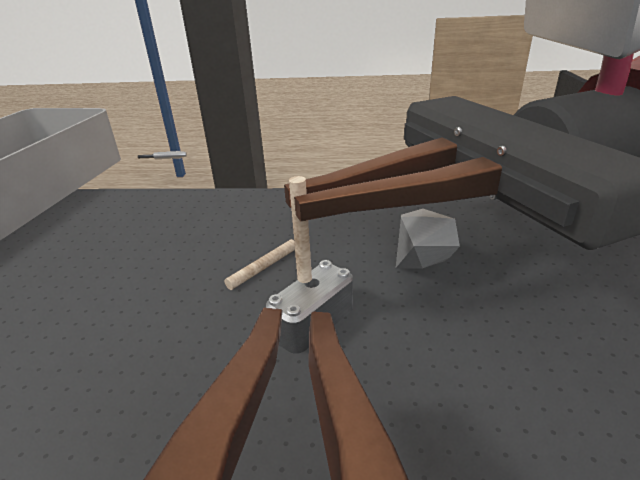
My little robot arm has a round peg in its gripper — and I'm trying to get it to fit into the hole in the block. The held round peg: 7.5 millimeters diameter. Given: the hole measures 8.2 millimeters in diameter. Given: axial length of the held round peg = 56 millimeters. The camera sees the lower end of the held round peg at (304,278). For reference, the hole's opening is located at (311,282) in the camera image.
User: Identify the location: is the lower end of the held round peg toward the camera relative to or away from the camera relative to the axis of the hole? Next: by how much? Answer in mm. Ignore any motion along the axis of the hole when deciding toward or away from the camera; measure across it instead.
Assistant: 0 mm
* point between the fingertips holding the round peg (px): (292,202)
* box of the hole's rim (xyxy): [304, 278, 319, 287]
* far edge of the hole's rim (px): (311,278)
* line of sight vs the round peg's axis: 53°
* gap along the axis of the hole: 3 mm
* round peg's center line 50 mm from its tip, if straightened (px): (298,192)
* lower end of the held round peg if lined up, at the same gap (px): (311,278)
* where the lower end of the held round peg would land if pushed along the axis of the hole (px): (305,283)
